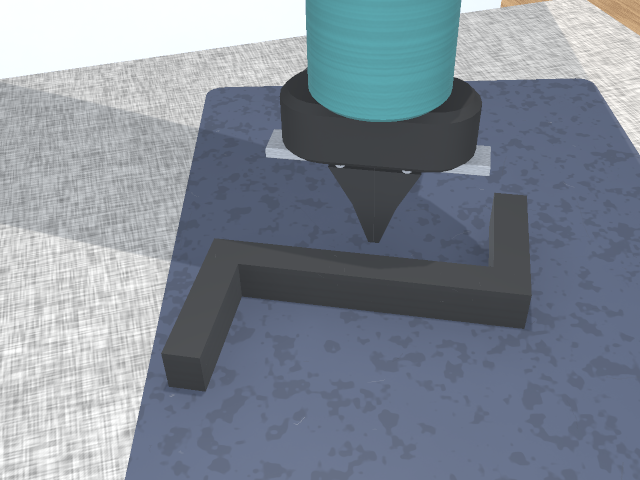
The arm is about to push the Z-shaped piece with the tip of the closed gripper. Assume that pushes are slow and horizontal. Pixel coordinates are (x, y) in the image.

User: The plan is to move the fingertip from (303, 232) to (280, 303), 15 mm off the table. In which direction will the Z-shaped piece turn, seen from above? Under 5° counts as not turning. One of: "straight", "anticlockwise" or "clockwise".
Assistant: anticlockwise
